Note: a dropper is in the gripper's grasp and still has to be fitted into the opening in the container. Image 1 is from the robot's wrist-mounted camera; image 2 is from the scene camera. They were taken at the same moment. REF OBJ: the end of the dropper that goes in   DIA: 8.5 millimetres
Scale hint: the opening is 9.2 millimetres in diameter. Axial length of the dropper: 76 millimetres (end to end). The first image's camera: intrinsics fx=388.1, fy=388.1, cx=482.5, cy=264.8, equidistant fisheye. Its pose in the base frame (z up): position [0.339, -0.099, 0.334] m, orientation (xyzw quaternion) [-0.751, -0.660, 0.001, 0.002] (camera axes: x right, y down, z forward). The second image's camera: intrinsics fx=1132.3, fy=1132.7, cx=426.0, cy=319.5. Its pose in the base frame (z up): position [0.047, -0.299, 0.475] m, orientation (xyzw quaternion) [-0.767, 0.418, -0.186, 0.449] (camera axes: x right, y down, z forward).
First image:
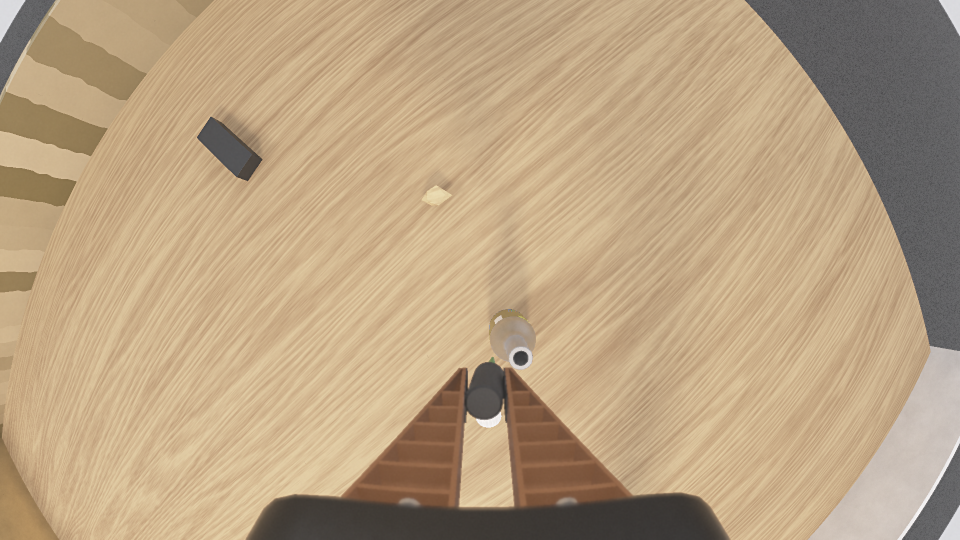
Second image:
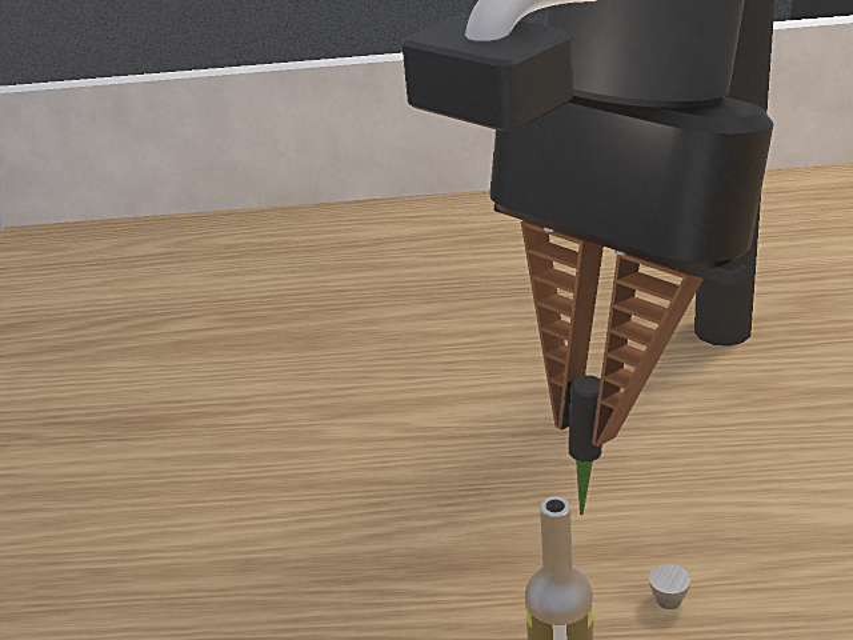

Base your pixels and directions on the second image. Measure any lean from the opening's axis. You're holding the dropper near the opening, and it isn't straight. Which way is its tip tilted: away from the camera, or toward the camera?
away
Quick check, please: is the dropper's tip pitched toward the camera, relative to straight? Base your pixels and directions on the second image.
No
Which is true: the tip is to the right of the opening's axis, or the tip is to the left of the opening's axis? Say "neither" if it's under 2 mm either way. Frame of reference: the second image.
right
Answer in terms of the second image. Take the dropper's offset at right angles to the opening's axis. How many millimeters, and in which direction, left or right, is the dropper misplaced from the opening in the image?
12.1 mm, right
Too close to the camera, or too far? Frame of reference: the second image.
Too close.
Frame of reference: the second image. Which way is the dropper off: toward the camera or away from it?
Toward the camera, 11.4 mm.
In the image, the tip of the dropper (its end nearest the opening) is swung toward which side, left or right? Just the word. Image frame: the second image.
left
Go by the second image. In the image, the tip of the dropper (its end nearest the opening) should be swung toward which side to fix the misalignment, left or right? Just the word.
right
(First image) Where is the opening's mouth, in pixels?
(520, 358)
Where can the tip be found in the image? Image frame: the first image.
(492, 358)
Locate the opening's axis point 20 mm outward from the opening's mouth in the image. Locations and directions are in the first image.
(524, 367)
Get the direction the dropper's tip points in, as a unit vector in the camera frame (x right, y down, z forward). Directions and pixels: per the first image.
[0.07, 0.01, 1.00]
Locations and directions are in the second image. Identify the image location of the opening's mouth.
(555, 505)
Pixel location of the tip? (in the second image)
(581, 514)
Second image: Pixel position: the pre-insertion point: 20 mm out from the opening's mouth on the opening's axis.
(554, 473)
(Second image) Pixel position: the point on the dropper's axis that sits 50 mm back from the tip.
(586, 431)
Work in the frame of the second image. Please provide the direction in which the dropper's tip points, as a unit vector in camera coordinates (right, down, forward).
[0.04, 0.82, 0.57]
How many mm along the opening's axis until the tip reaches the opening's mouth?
5.1 mm
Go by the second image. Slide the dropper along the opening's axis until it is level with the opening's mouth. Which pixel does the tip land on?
(581, 522)
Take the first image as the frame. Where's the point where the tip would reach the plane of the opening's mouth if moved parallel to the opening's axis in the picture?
(492, 356)
